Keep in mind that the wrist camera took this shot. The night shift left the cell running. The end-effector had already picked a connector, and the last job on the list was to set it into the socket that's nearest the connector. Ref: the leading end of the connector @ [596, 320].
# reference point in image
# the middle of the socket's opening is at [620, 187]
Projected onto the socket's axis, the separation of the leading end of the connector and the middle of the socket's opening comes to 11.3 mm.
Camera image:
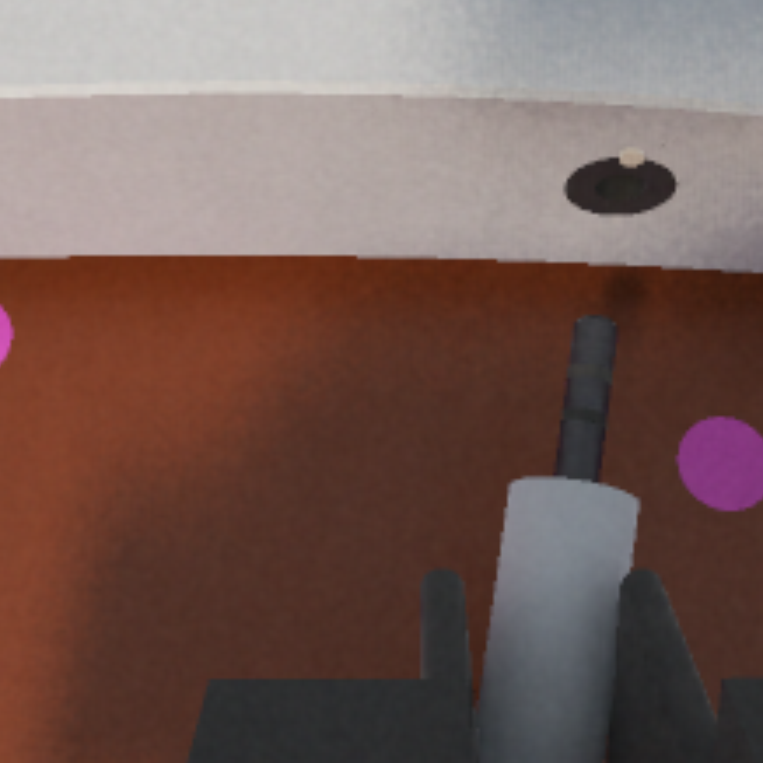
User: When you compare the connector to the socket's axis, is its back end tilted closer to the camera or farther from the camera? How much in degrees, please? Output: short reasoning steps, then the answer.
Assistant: If it were straight, the connector would be seen about 64° from end-on
It's seen about 70° from end-on
Its back end leans 70 - 64 = 6° farther from the camera, so its tip points closer to the camera
=> 6° farther

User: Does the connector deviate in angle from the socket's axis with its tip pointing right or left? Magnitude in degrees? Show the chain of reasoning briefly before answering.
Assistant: Tip at [596, 320]
30 mm back along its center line: [545, 705]
If it were straight, that would be at [613, 703]
The difference has a component of 70.2 px left
At about 13.79 px/mm, that's 70.2 / 13.79 = 5.1 mm
Its back end leans asin(5.1 / 30) = 10° that way, so its tip points right
=> 10° right

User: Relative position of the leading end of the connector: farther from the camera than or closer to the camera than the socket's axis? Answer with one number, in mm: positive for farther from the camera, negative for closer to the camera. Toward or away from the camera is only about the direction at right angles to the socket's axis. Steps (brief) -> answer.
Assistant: Tip at [596, 320], socket at [620, 187]
Gap along the axis ≈ 11.3 mm
Pushed straight in, it lands at [589, 195]
Its miss has a component of 6.9 px farther from the camera
Scale that way ≈ 6.39 px/mm
Offset = 6.9 / 6.39 = 1.1 mm
=> 1.1

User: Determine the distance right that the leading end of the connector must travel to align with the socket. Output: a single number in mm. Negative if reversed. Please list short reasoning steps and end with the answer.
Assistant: Tip at [596, 320], socket at [620, 187]
Gap along the axis ≈ 11.3 mm
Pushed straight in, it lands at [589, 195]
Its miss has a component of 31.7 px left
Scale that way ≈ 12.43 px/mm
Offset = 31.7 / 12.43 = 2.6 mm
=> 2.6

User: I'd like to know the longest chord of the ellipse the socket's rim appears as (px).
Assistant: 50

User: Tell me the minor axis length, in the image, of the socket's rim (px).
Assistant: 26

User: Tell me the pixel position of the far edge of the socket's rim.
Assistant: [621, 199]

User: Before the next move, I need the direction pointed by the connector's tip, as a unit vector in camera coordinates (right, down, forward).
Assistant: [0.15, -0.98, 0.12]
